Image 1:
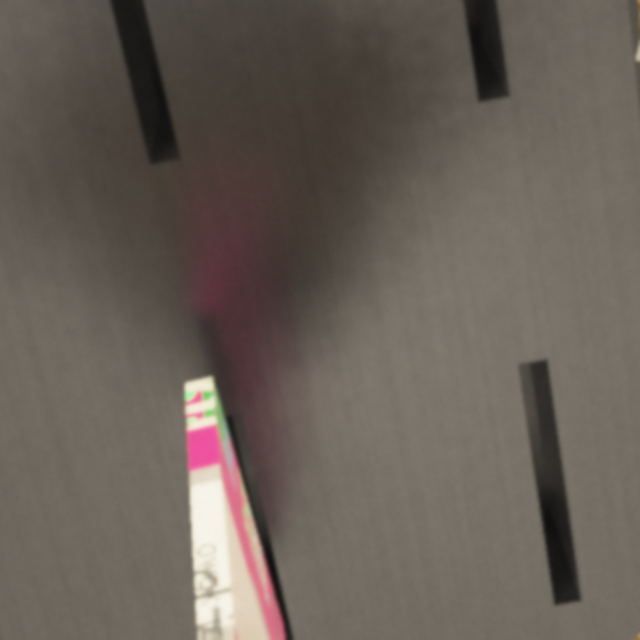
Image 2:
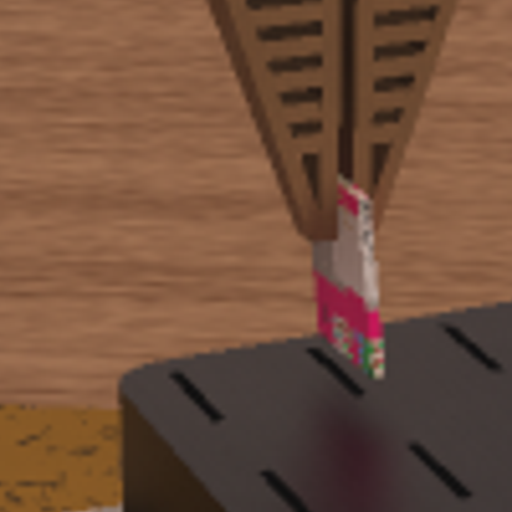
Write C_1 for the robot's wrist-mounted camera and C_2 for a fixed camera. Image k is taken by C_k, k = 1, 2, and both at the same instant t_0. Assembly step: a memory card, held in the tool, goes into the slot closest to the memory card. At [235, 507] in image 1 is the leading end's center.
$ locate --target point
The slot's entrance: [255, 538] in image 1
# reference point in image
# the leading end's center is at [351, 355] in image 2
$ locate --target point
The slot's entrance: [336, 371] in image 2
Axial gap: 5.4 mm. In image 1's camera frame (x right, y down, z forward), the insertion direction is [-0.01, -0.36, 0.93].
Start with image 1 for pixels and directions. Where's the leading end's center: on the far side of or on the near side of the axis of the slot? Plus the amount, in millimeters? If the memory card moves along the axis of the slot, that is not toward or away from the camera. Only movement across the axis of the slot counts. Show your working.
Image 1: leading end at [235, 507], slot at [255, 538]
Image 2: leading end at [351, 355], slot at [336, 371]
Let g be the gap along the axis, d the offset away from image 1's camera, and s the offset to the right in image 1
s ≈ -1.6 mm
In image 1 it looks -2.4 mm out along the axis: 0.59 g + 0.81 d + 0.01 s = -2.4
In image 2 it looks 2.6 mm out along the axis: 0.93 g + 0.36 d - 0.06 s = 2.6
Solving: g = 5.3 mm, d = -6.8 mm
Final answer: 6.8 mm to the near side
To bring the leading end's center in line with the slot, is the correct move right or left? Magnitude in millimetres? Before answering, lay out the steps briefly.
Leading end at [235, 507], slot at [255, 538]
Gap along the axis ≈ 5.4 mm
Pushed straight in, it lands at [235, 468]
Its miss has a component of 19.6 px left
Scale that way ≈ 11.94 px/mm
Offset = 19.6 / 11.94 = 1.6 mm
Final answer: 1.6 mm right
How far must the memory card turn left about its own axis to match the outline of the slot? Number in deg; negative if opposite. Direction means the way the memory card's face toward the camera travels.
-2
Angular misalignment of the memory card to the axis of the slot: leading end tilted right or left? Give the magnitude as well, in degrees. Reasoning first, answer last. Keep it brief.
Leading end at [235, 507]
10 mm back along its center line: [243, 588]
If it were straight, that would be at [234, 589]
The difference has a component of 8.9 px right
At about 13.77 px/mm, that's 8.9 / 13.77 = 0.6 mm
Its back end leans asin(0.6 / 10) = 3° that way, so its leading end points left
Final answer: 3° left
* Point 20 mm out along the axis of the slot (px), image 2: [333, 260]
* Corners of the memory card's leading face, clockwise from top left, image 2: [319, 334], [330, 331], [384, 376], [373, 379]
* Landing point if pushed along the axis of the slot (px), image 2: [352, 385]
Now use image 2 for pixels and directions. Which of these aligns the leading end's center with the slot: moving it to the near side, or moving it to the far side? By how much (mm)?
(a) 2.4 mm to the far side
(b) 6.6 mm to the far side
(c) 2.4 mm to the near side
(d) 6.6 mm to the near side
b
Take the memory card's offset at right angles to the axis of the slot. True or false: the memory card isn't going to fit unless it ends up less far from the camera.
False
